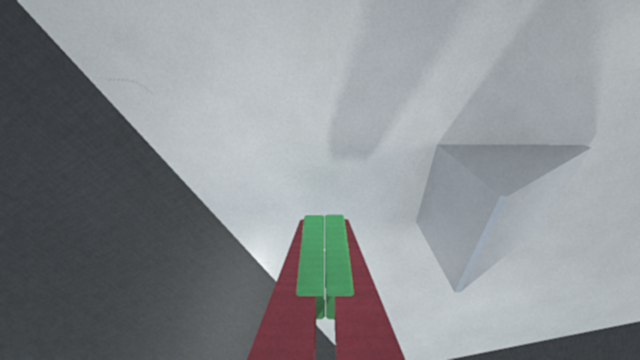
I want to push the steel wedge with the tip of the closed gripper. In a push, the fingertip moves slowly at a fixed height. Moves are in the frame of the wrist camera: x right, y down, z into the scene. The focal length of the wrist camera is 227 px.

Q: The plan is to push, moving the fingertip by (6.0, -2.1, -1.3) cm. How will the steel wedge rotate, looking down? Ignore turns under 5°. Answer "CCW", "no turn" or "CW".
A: CW

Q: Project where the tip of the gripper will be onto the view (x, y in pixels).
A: (498, 171)

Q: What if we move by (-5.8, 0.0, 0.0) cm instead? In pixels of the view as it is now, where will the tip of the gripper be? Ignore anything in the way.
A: (179, 225)

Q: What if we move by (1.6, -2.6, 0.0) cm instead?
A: (364, 160)
